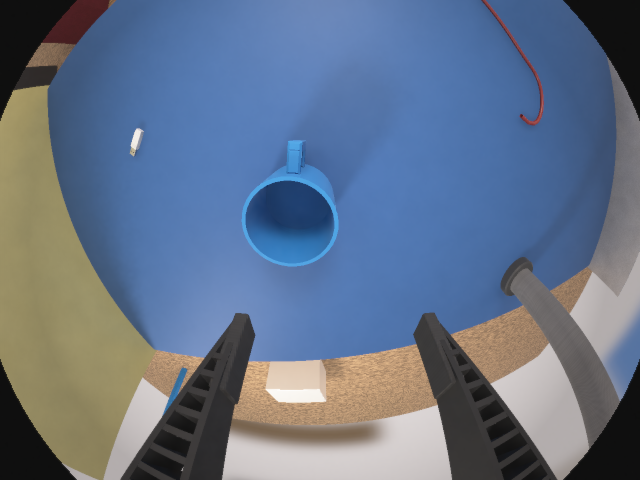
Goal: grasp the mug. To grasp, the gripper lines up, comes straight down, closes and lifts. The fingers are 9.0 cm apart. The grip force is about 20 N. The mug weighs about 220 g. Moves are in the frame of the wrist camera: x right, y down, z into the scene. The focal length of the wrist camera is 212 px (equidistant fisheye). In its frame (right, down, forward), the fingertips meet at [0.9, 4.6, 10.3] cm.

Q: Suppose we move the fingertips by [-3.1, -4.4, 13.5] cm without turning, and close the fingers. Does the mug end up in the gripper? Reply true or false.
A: false

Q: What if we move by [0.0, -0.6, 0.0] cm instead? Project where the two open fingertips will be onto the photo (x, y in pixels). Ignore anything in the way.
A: [251, 315] and [418, 315]

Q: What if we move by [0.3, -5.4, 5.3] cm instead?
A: [275, 228] and [394, 230]

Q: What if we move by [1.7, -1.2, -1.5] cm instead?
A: [278, 315] and [460, 307]

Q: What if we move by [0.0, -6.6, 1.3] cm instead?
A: [256, 204] and [411, 207]

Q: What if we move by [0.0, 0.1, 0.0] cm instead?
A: [252, 327] and [417, 326]

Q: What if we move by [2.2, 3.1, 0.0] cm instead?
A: [295, 374] and [441, 363]

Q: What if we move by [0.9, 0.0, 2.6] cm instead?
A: [278, 311] and [413, 309]

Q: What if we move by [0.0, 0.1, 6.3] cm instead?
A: [275, 297] and [385, 297]
